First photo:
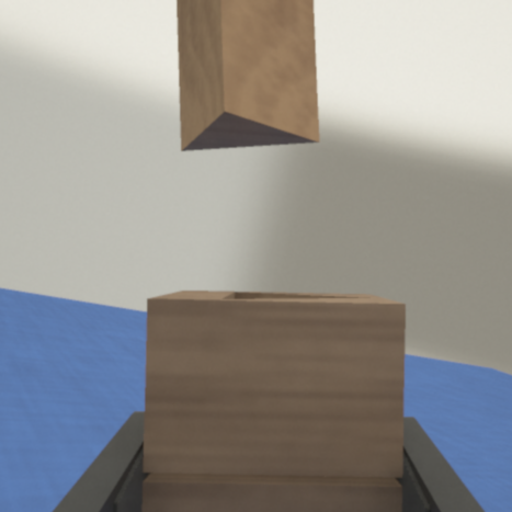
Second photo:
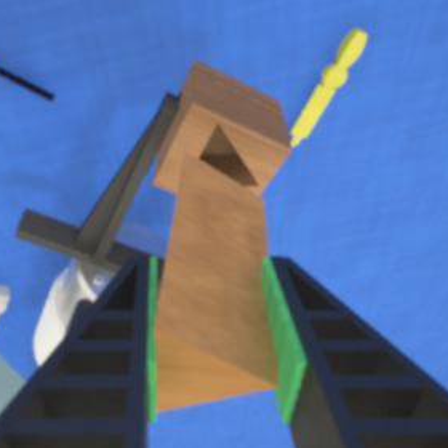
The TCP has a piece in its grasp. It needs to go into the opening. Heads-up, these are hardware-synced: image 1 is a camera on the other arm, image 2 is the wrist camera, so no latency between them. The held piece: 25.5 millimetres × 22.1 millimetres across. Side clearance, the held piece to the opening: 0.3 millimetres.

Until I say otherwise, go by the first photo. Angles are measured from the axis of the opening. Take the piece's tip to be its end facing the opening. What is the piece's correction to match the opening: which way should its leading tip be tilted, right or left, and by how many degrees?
Left, 3 degrees
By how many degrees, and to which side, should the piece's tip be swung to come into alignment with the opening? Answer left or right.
3 degrees, left
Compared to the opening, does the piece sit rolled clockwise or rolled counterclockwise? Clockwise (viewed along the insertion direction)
counterclockwise
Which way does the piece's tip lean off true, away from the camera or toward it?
Toward
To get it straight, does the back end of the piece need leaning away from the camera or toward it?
Toward the camera
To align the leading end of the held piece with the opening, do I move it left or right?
right
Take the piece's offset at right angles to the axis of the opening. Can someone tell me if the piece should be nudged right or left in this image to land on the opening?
It should be nudged right.
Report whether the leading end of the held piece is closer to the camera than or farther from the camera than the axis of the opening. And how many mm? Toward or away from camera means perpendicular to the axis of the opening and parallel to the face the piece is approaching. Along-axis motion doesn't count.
5.7 mm farther
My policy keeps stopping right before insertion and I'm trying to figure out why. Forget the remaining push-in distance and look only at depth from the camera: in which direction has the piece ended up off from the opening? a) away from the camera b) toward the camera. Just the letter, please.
a
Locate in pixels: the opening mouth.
(276, 296)
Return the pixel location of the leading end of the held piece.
(242, 136)
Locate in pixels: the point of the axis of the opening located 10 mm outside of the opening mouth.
(278, 233)
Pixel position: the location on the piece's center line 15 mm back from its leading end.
(239, 49)
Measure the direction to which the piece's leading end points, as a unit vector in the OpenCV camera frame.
[0.04, 1.00, -0.04]
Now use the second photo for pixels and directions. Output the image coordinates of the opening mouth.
(219, 168)
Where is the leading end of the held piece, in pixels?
(209, 195)
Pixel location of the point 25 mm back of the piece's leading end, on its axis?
(205, 253)
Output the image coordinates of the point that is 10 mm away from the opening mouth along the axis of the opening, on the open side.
(219, 185)
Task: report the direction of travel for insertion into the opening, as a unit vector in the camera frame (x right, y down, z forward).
[0.07, -0.74, 0.67]
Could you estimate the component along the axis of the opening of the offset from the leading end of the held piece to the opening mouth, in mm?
26.6
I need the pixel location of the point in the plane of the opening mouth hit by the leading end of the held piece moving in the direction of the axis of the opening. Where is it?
(209, 146)
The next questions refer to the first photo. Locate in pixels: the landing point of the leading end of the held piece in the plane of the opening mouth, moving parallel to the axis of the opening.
(238, 293)
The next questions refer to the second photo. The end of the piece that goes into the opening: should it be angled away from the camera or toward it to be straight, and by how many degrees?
Toward the camera, 3°
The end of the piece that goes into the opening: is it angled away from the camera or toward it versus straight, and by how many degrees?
Away from the camera, 3°
